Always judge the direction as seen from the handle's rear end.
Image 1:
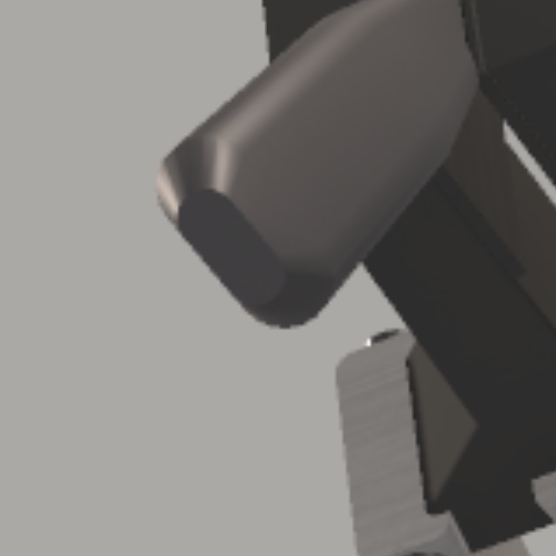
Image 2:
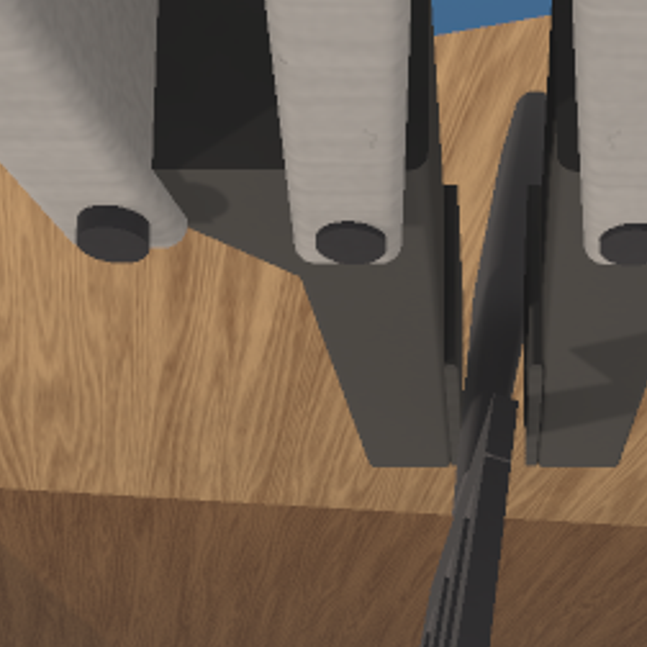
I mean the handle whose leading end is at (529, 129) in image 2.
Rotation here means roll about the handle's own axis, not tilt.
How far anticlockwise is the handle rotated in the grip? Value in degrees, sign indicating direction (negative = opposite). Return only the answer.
-17
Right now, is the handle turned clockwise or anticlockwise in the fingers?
Clockwise
